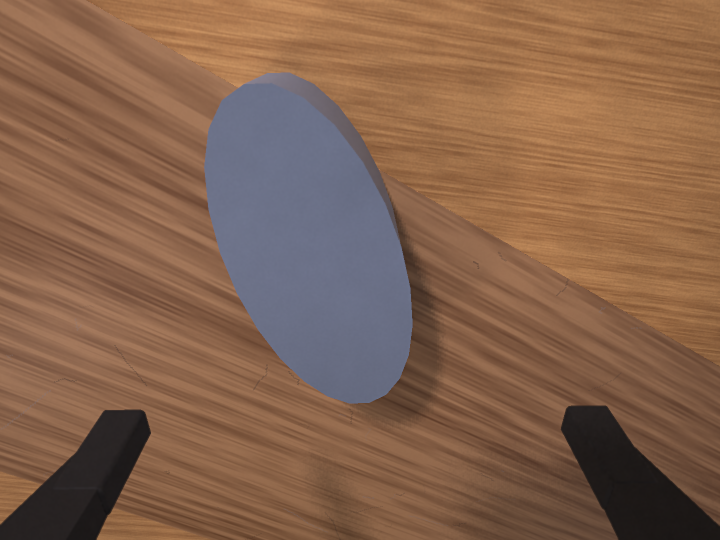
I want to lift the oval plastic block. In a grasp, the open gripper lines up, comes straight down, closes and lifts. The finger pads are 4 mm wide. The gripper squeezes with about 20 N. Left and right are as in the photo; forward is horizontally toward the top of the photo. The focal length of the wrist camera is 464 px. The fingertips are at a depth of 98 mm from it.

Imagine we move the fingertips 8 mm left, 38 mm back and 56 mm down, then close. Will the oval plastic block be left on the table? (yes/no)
yes

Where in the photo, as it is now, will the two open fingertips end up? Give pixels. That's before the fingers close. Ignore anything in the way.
(211, 383) and (455, 381)

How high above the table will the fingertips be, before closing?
20 mm

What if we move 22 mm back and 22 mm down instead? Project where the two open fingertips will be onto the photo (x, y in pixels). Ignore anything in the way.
(197, 419) and (514, 416)

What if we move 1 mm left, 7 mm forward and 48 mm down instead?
(206, 282) and (500, 280)

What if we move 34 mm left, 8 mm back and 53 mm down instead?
(112, 317) and (385, 315)

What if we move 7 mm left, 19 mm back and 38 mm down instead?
(186, 373) and (475, 371)

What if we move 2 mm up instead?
(145, 427) and (565, 423)
